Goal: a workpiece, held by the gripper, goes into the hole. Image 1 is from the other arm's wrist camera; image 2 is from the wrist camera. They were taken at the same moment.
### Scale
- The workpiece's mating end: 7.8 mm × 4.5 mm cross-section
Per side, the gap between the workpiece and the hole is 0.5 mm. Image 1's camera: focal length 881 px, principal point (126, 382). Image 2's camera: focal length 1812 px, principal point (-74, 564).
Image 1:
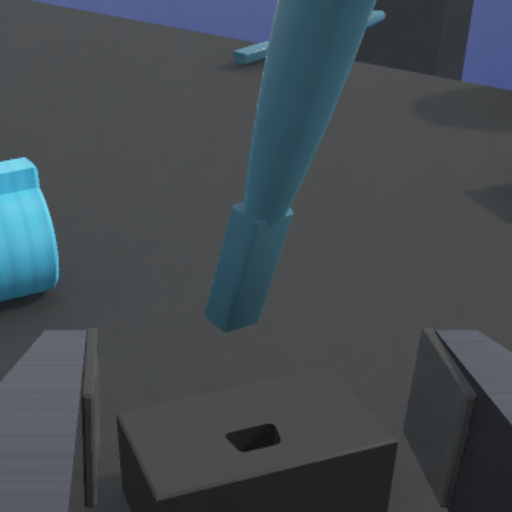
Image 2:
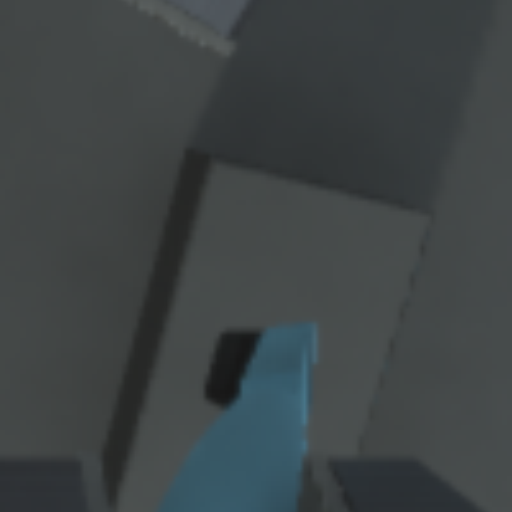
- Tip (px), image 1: (233, 318)
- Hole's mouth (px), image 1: (254, 438)
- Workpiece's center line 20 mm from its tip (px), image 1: (266, 203)
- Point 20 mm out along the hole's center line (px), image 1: (258, 333)
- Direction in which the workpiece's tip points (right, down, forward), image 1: [-0.13, 0.68, 0.72]
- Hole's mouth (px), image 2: (237, 370)
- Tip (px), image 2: (286, 364)
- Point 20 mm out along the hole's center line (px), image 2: (275, 408)
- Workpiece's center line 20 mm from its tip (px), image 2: (267, 423)
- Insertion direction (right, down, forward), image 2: [0.00, -0.27, 0.96]
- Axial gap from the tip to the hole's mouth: 24.3 mm
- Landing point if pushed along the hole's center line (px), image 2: (239, 324)
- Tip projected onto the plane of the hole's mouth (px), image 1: (231, 448)
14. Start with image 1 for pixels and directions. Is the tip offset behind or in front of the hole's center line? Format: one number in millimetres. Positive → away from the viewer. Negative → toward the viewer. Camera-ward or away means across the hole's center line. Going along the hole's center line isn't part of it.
-2.8
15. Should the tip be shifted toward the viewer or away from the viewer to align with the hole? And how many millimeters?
2.8 mm away
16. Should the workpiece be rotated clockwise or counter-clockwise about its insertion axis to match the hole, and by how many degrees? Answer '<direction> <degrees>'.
clockwise 14
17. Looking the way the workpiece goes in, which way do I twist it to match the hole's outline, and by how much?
Clockwise, 14°
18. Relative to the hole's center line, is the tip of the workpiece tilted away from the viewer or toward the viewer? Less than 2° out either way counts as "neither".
Away
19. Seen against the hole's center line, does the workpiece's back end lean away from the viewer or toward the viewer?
Toward
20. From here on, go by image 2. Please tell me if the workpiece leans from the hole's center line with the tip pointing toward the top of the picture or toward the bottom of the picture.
Up
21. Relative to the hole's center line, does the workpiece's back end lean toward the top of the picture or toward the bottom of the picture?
Down
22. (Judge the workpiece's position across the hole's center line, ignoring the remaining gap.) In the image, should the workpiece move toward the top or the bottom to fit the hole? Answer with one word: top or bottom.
bottom
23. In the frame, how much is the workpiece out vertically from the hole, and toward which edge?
4.6 mm, toward the top edge
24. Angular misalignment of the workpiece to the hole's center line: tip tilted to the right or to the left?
Right
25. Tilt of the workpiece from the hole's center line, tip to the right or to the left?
Right
